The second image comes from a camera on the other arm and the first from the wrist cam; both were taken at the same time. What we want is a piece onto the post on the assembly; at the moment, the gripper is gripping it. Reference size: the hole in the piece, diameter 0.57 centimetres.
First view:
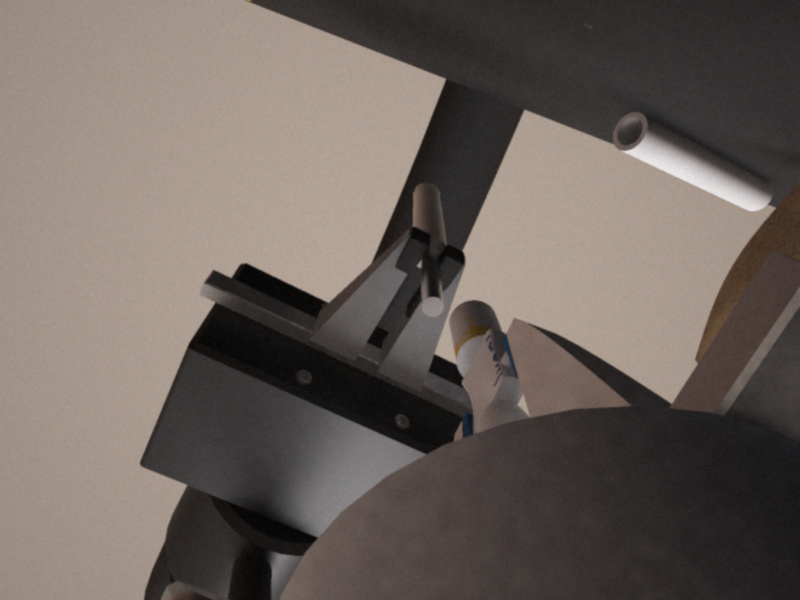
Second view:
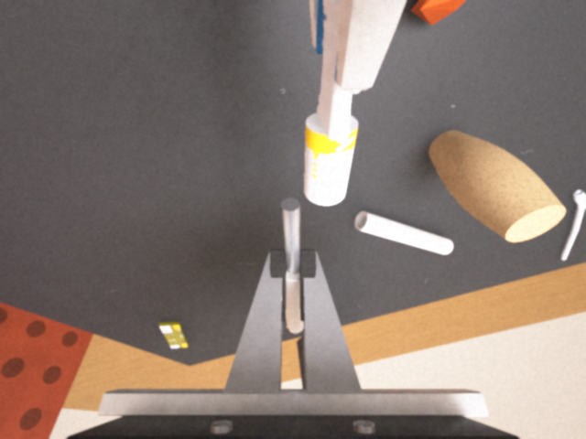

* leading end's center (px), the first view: [472, 322]
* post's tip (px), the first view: [432, 306]
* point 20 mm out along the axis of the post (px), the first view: [434, 345]
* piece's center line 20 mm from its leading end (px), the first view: [483, 359]
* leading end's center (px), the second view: [324, 191]
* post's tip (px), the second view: [290, 204]
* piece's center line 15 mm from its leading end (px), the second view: [329, 143]
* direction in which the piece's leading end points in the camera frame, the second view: [0.02, 0.67, 0.74]
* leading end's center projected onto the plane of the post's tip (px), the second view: [323, 198]
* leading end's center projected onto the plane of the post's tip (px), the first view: [471, 317]

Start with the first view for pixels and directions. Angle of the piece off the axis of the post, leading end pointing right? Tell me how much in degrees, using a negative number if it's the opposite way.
-2

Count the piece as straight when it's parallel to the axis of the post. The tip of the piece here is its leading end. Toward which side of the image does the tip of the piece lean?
Left

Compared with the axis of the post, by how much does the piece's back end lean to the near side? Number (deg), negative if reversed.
2

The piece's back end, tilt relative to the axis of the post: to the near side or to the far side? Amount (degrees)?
near side, 2 degrees

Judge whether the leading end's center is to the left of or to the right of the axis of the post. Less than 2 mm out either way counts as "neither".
right

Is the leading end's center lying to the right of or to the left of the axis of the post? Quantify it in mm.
right, 9.1 mm

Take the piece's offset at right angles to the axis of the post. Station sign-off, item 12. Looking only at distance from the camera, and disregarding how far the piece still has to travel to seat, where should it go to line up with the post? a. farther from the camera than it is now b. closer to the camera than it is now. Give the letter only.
b

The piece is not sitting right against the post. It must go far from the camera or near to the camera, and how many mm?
Near to the camera, by 4.1 mm.

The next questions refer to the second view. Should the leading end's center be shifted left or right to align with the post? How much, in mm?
left, 9.6 mm

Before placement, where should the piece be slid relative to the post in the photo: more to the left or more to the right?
It should be slid more to the left.
